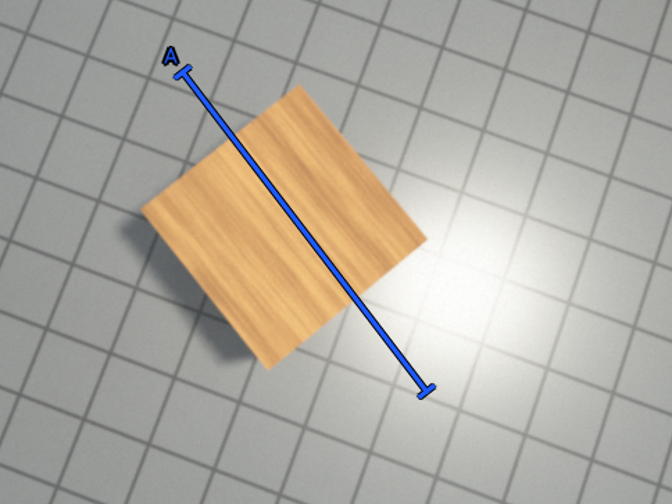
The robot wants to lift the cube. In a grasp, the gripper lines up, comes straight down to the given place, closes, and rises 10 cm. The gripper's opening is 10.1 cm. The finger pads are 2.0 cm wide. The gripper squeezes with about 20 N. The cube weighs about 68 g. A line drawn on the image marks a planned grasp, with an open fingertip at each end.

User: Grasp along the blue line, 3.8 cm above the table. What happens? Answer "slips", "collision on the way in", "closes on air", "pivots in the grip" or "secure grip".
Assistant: secure grip
